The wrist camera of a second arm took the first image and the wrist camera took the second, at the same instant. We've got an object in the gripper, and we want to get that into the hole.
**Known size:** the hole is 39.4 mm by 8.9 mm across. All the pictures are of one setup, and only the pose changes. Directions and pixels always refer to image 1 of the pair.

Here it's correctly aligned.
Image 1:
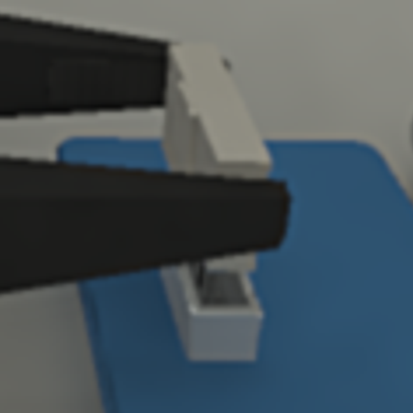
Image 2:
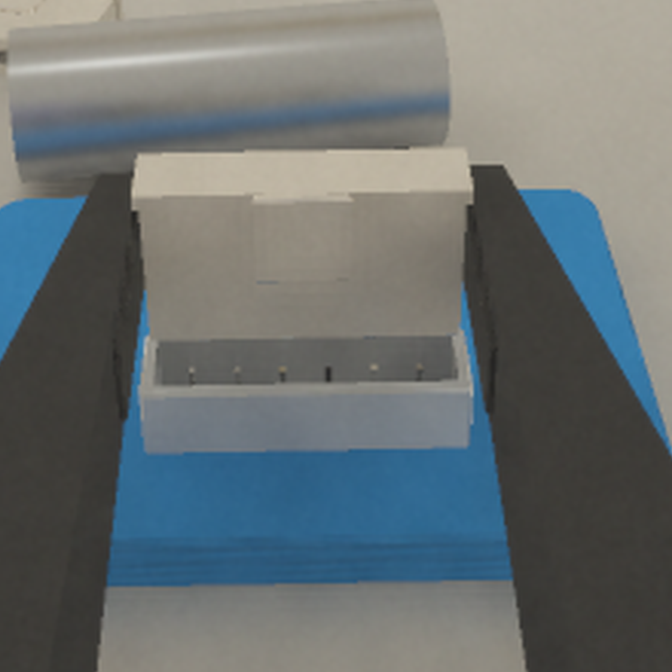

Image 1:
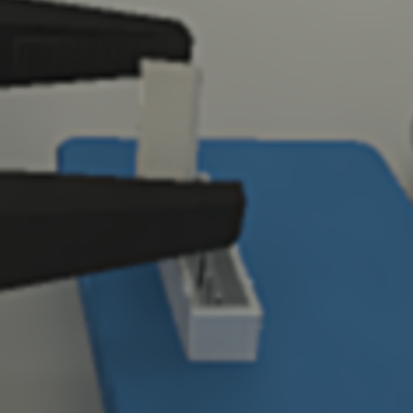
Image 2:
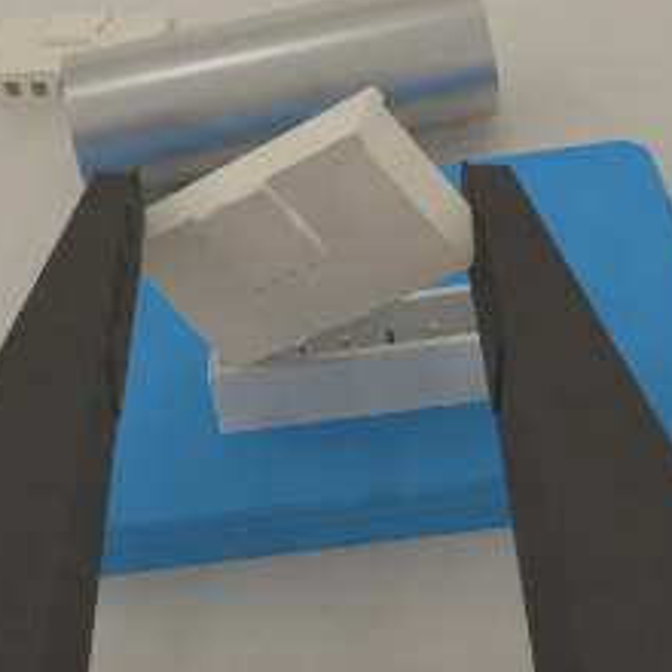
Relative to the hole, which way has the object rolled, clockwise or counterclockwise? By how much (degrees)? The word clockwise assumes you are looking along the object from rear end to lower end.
clockwise, 17 deg
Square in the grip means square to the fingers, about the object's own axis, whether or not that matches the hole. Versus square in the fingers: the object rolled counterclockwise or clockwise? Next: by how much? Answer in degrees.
clockwise, 20 deg
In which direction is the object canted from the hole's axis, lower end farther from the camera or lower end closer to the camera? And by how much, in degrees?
closer, 30 deg
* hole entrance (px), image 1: (200, 236)
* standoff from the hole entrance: 10 mm

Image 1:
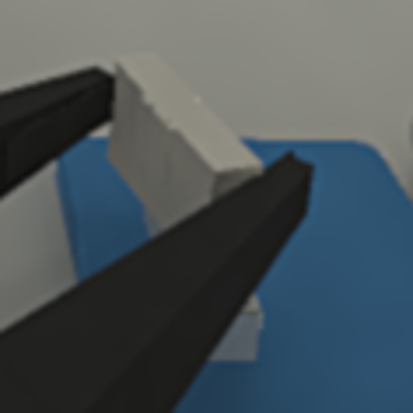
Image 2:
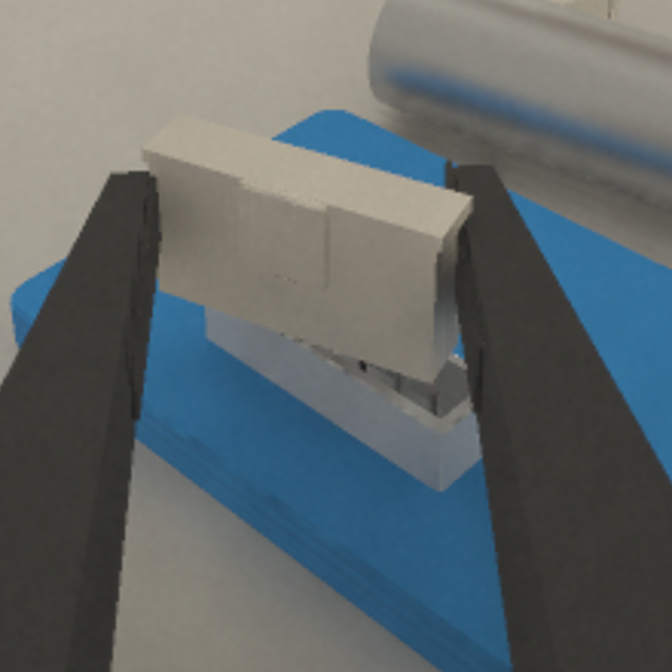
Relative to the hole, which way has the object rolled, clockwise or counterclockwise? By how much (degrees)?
counterclockwise, 16 deg
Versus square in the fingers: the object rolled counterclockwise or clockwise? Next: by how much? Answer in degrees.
clockwise, 29 deg
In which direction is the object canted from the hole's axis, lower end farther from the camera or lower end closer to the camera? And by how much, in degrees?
0 deg
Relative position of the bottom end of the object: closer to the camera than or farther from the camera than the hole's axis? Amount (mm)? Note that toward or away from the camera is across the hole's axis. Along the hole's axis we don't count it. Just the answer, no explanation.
0 mm
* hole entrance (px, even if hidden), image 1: (200, 236)
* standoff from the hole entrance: 4 mm

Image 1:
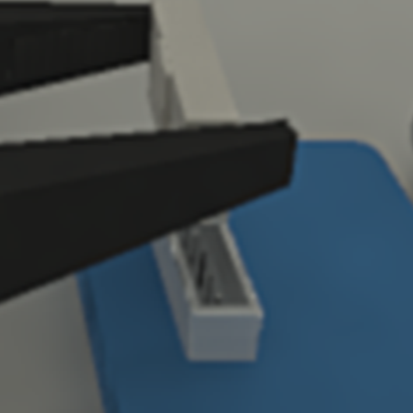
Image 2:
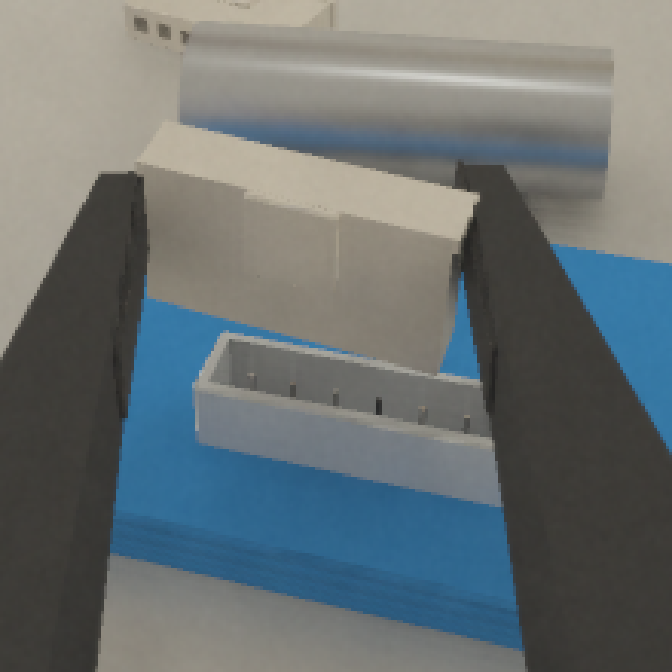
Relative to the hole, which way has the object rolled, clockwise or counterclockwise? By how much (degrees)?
clockwise, 2 deg
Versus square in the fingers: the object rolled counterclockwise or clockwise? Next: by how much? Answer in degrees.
clockwise, 19 deg
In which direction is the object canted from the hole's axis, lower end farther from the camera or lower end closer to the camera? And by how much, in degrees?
farther, 4 deg
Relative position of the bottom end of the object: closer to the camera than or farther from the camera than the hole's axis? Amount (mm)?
farther, 6 mm
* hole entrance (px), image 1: (200, 236)
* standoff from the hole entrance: 13 mm

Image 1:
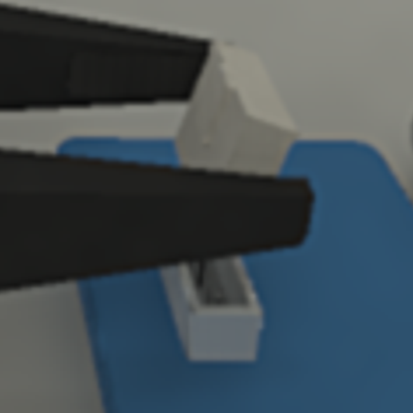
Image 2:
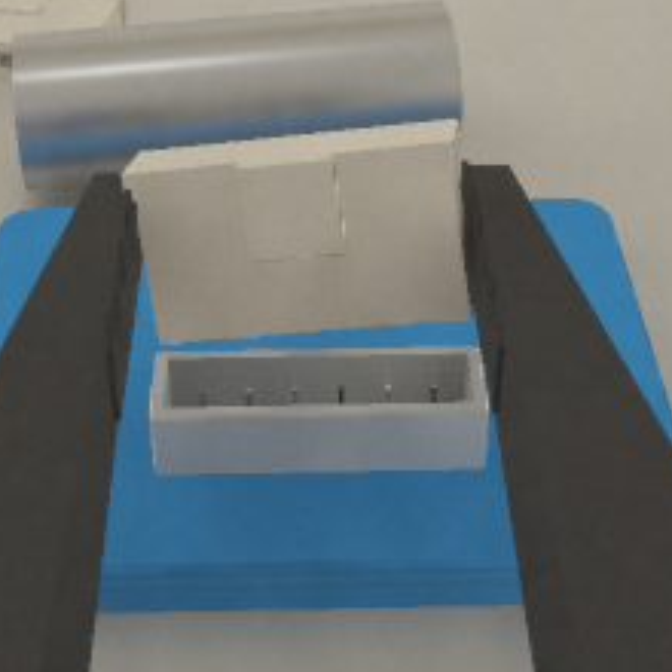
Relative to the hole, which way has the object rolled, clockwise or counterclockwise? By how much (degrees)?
clockwise, 8 deg
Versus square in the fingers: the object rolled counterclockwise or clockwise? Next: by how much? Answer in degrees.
clockwise, 9 deg
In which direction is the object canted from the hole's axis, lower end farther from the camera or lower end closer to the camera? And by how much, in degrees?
closer, 13 deg
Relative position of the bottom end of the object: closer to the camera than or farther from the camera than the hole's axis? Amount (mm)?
0 mm
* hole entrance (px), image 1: (200, 236)
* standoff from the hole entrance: 10 mm
